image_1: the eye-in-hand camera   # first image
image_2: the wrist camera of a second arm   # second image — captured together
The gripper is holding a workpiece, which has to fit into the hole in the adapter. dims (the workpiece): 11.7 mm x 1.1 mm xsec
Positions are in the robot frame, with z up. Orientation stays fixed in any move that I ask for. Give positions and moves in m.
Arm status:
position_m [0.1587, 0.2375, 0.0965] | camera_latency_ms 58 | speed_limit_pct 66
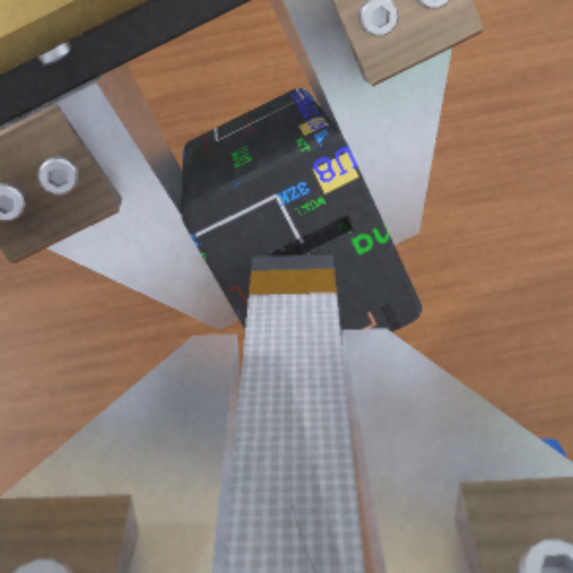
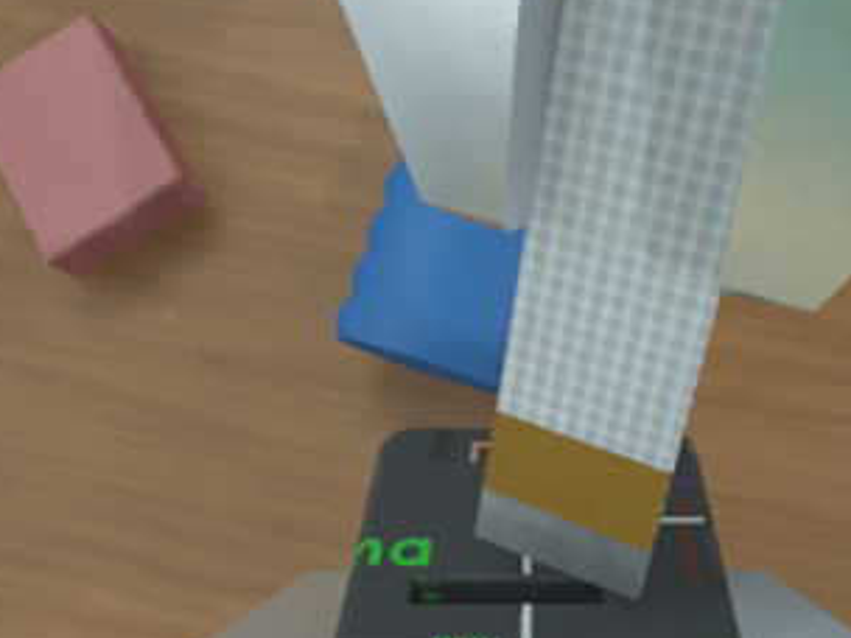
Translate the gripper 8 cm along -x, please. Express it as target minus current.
[-0.0800, 0.0000, 0.0000]
